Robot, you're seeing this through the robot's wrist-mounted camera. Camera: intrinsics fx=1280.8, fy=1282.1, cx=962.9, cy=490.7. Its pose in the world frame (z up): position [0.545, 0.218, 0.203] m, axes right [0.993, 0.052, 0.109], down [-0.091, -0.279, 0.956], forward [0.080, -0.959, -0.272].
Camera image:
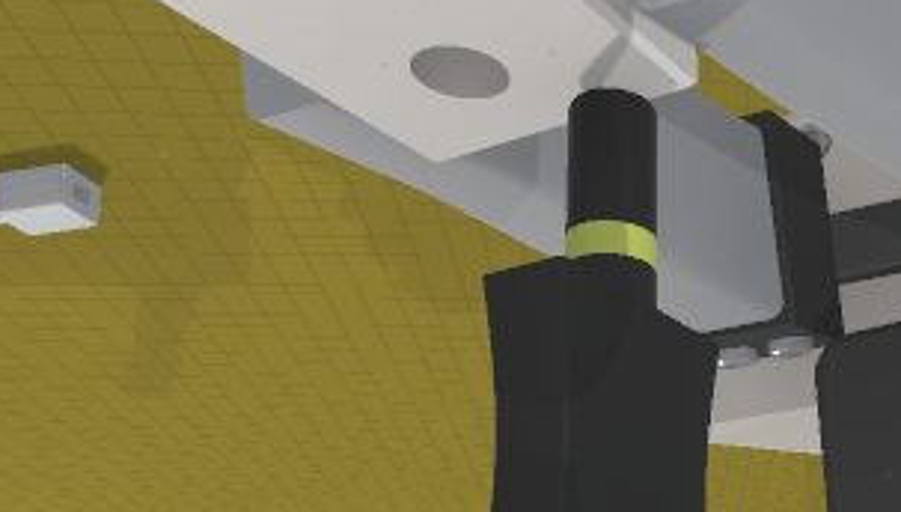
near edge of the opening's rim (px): [458, 46]
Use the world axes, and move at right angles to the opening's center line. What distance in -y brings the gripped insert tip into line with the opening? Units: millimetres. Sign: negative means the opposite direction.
-2.8
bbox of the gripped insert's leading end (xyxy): [568, 86, 657, 132]
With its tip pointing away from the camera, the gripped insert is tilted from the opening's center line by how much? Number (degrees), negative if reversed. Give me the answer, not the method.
1
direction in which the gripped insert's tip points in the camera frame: [-0.06, -0.97, 0.25]
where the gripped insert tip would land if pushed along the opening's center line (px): [613, 95]
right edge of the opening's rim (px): [510, 79]
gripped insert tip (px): [613, 110]
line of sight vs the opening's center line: 59°
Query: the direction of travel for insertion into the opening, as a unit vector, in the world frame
[0.05, 0.03, -1.00]
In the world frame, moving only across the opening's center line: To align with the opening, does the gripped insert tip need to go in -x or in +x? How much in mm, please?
-x, 8.7 mm
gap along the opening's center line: 1.1 mm
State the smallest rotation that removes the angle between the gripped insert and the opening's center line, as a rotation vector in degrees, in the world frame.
[1, 0, 0]
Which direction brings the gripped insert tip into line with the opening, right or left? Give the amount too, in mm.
left, 9.1 mm
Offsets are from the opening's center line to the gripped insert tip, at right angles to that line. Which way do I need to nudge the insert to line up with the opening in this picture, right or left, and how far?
Left, 9.1 mm
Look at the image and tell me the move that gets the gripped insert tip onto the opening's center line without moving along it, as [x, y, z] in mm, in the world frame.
[-8.7, 2.8, -0.4]
